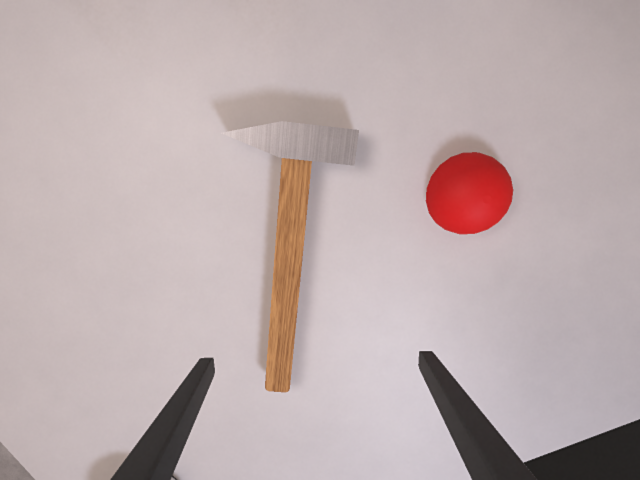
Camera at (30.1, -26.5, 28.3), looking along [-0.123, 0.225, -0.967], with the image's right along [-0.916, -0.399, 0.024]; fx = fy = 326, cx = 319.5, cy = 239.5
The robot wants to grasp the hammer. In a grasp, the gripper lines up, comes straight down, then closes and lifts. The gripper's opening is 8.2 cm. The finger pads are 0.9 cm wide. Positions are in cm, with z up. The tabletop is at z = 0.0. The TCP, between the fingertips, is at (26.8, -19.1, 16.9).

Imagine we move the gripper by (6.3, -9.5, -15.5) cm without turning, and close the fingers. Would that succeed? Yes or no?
No
